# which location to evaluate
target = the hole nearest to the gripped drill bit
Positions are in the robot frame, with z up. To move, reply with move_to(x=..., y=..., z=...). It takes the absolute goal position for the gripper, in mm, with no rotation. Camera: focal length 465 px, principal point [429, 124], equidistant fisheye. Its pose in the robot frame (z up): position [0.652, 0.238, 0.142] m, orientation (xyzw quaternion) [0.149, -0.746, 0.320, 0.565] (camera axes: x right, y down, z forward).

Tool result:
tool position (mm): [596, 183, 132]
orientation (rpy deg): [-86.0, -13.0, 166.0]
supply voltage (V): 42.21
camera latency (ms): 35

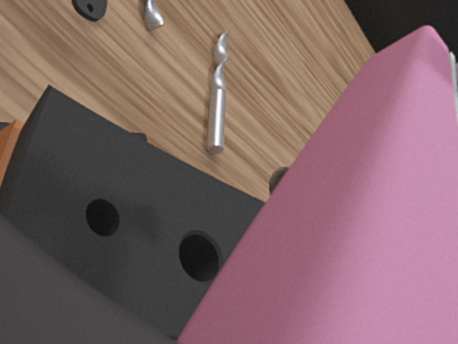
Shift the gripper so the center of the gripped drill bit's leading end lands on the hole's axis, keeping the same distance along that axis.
move_to(x=595, y=188, z=132)
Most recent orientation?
[-86.0, -13.0, 166.0]
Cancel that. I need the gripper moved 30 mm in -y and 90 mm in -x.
move_to(x=506, y=153, z=132)
